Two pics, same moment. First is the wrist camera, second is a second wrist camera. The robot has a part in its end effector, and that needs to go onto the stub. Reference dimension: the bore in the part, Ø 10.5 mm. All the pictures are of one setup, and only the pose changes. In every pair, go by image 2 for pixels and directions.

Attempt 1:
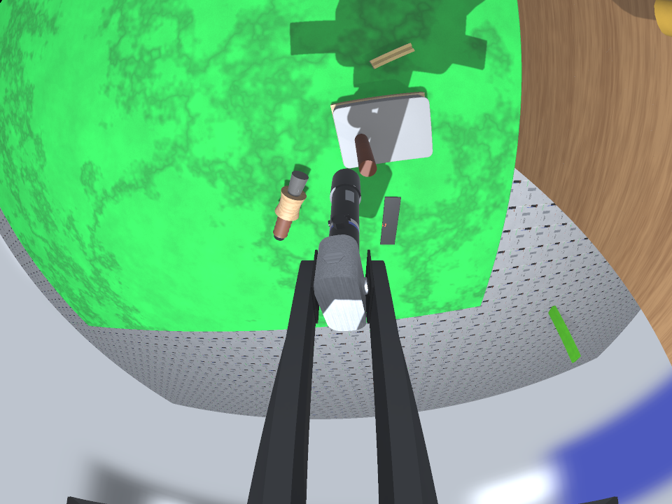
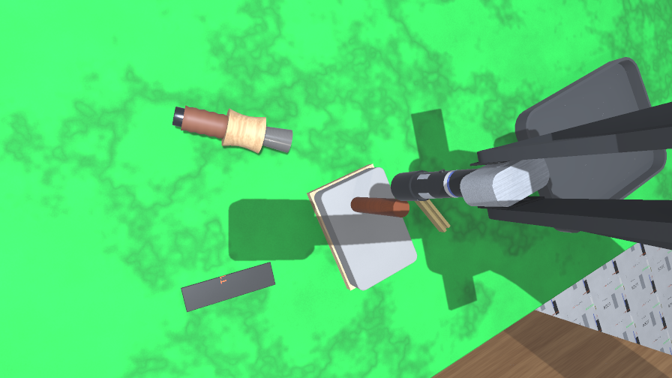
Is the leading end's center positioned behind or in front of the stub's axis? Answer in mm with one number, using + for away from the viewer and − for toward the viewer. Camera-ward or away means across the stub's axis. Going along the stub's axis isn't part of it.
-5.8

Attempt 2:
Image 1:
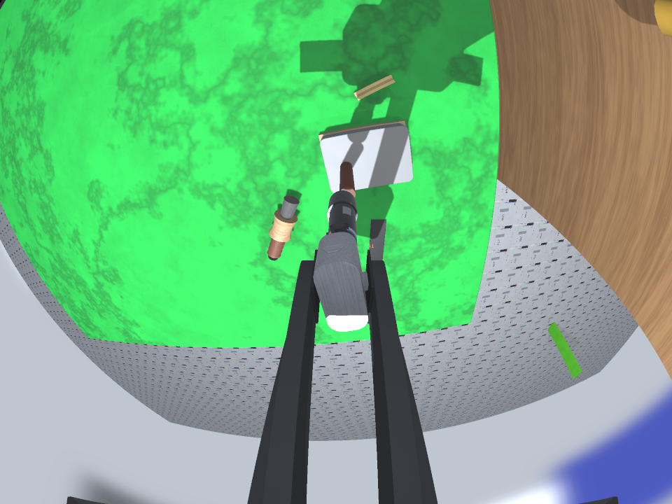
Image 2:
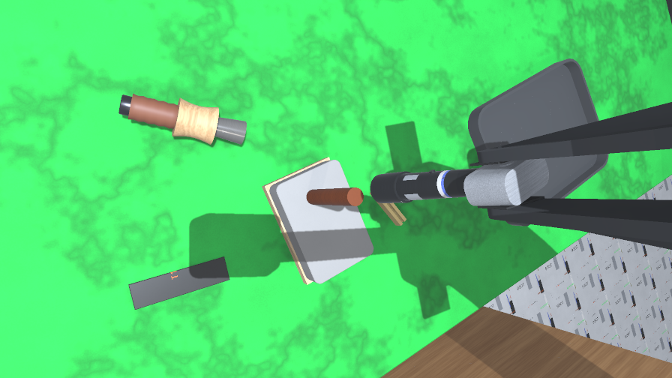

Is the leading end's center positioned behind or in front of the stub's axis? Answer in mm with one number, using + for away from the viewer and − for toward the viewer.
+3.4

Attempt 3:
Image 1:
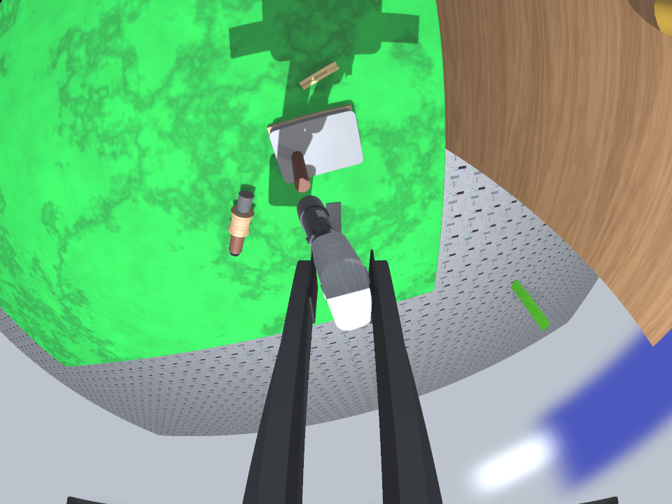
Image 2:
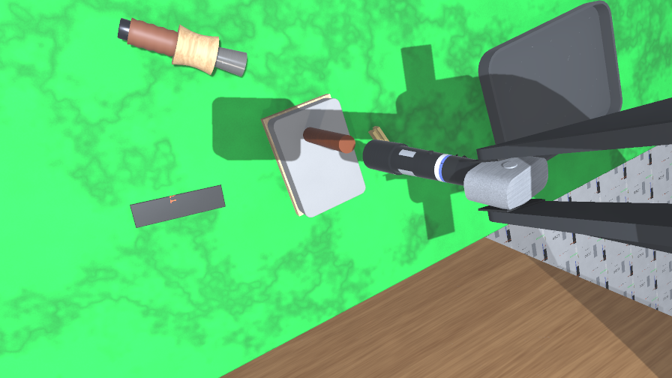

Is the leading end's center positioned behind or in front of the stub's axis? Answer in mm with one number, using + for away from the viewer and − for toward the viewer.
+0.6

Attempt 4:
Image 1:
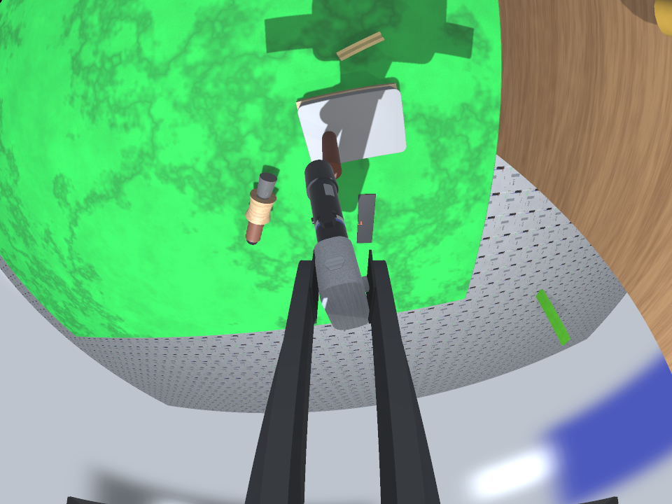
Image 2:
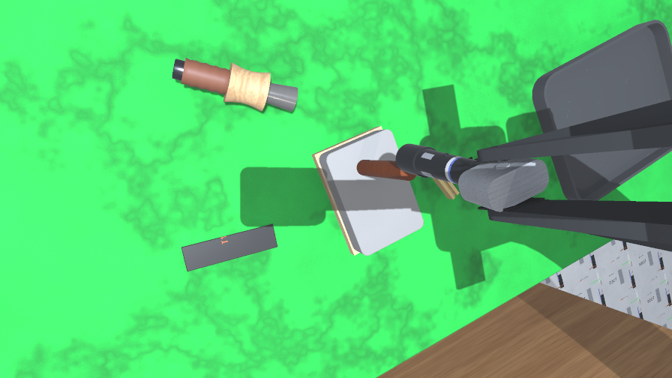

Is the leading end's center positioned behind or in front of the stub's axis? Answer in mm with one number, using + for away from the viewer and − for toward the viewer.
-1.4
